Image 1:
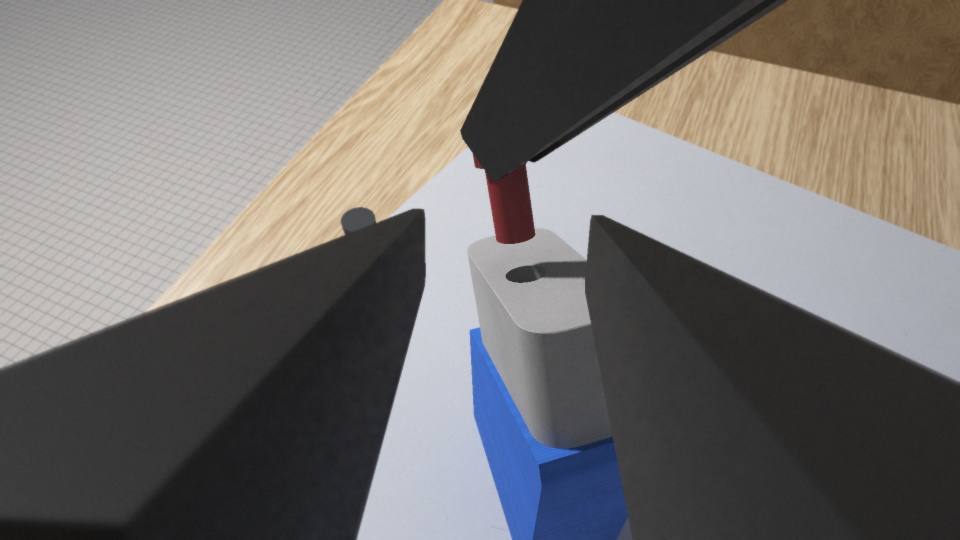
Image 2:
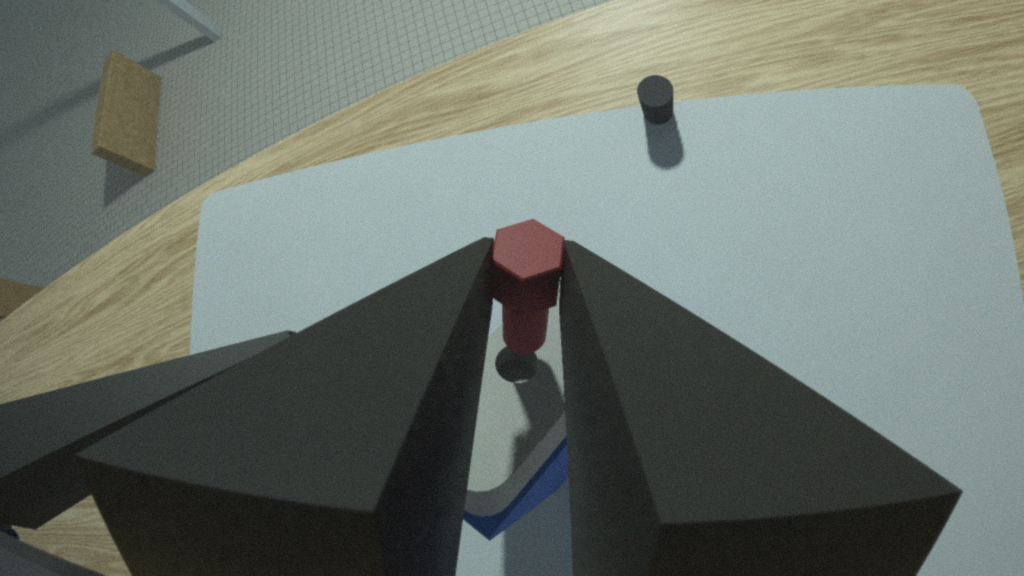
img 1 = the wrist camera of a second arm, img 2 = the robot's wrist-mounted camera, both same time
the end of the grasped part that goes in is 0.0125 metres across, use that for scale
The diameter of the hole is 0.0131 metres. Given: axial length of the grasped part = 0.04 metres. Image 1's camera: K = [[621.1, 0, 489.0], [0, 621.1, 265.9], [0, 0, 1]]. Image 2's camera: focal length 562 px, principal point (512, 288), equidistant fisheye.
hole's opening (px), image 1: (525, 273)
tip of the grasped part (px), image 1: (515, 236)
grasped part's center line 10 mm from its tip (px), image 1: (511, 206)
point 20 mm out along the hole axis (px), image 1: (518, 213)
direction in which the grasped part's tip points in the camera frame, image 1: [0.16, 0.91, 0.38]
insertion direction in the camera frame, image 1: [0.14, 0.91, 0.38]
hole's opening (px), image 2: (516, 363)
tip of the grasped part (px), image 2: (524, 334)
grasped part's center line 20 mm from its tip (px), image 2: (526, 296)
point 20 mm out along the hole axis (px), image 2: (518, 330)
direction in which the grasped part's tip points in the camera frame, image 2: [0.00, 0.56, 0.83]
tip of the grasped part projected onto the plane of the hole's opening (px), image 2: (523, 352)
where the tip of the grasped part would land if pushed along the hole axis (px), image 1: (520, 269)
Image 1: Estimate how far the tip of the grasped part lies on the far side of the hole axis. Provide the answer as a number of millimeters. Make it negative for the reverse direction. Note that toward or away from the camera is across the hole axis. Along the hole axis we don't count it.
3.7
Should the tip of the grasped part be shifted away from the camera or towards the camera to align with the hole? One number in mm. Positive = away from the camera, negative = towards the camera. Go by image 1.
-3.7
